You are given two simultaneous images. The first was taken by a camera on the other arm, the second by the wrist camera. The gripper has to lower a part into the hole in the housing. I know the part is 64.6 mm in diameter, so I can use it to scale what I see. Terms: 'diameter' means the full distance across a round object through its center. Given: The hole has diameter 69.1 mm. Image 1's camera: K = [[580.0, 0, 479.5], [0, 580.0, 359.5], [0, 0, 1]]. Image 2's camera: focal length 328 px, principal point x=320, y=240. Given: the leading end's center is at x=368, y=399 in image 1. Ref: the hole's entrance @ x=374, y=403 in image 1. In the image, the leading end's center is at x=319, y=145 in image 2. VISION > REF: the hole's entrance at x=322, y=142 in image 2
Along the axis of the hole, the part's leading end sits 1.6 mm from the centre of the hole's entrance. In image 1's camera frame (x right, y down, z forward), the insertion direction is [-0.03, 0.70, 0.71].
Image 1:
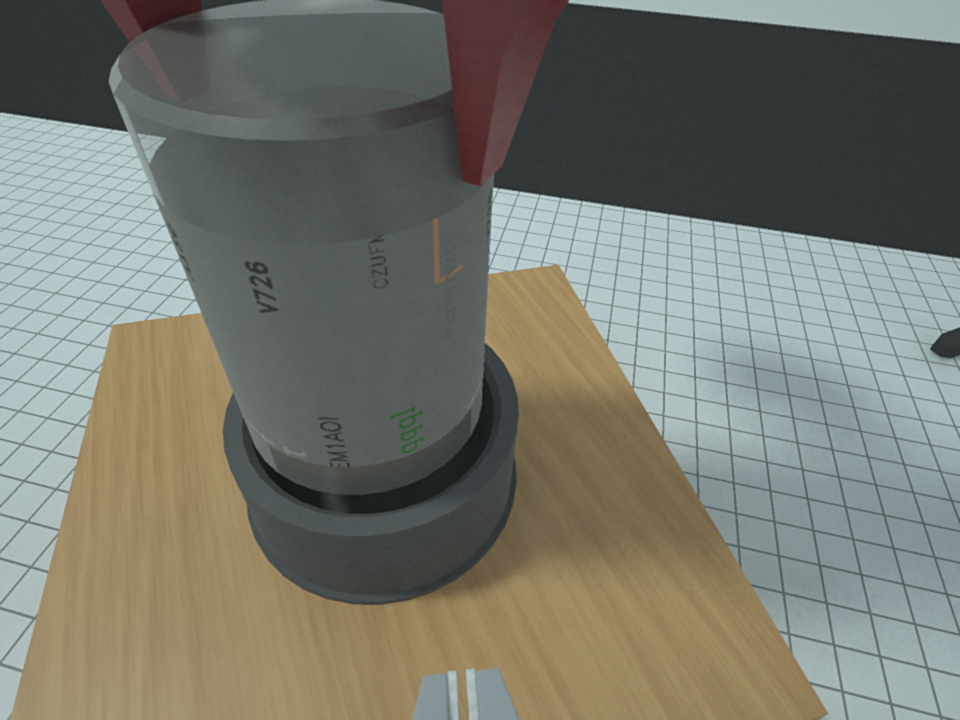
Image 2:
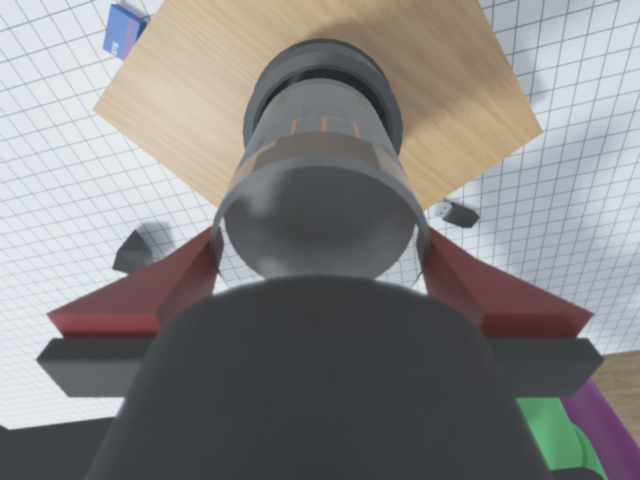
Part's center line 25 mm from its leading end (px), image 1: x=358, y=335
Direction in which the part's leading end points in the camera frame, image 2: [0.00, -0.60, 0.80]
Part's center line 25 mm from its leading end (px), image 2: x=319, y=165
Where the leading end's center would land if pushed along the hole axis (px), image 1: x=368, y=403
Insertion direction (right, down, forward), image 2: [0.00, -0.60, 0.80]
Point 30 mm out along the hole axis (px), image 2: x=323, y=166
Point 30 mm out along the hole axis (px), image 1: x=363, y=325
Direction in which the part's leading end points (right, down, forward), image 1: [-0.03, 0.70, 0.71]
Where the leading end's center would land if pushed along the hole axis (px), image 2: x=319, y=144
